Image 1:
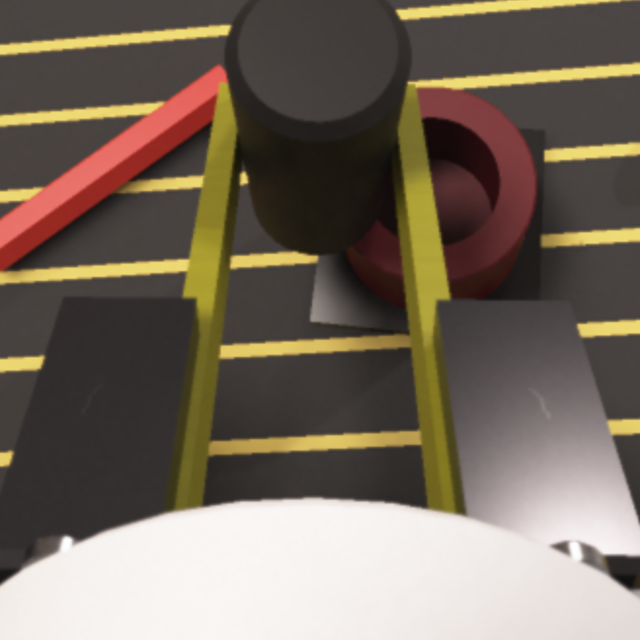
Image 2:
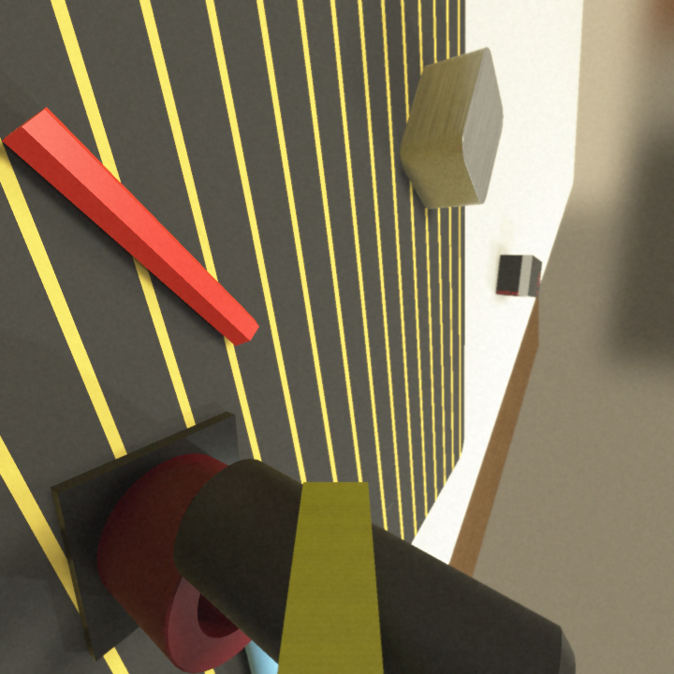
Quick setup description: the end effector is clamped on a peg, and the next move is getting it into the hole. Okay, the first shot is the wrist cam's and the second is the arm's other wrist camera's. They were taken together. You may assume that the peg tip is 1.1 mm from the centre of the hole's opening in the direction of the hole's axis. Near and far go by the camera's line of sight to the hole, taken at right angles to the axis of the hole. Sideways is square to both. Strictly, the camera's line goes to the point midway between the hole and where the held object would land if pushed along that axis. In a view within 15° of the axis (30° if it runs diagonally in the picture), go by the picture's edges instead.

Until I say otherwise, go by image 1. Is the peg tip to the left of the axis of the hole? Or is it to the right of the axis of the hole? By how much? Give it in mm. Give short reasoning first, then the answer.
Leading end at [317, 193], hole at [431, 180]
Gap along the axis ≈ 1.1 mm
Pushed straight in, it lands at [317, 195]
Its miss has a component of 115.0 px to the left
Scale that way ≈ 5.87 px/mm
Offset = 115.0 / 5.87 = 19.6 mm
So: 19.6 mm left

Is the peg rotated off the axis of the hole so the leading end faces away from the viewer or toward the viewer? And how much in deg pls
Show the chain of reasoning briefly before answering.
Leading end at [317, 193]
50 mm back along its center line: [317, 68]
If it were straight, that would be at [275, 74]
The difference has a component of 0.2 px away from the viewer
At about 7.41 px/mm, that's 0.2 / 7.41 = 0.0 mm
Its tail end leans asin(0.0 / 50) = 0° that way
So: 0°

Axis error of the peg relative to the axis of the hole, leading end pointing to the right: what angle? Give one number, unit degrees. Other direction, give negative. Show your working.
Leading end at [317, 193]
50 mm back along its center line: [317, 68]
If it were straight, that would be at [275, 74]
The difference has a component of 43.1 px to the right
At about 8.16 px/mm, that's 43.1 / 8.16 = 5.3 mm
Its tail end leans asin(5.3 / 50) = 6° that way, so its leading end points to the left
So: -6
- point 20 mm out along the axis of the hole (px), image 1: [432, 139]
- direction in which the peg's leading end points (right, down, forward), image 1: [0.00, 0.41, 0.91]
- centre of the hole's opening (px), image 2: [246, 575]
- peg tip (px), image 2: [223, 512]
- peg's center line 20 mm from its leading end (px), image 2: [304, 570]
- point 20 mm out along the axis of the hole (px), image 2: [319, 630]
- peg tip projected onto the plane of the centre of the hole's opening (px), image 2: [219, 510]
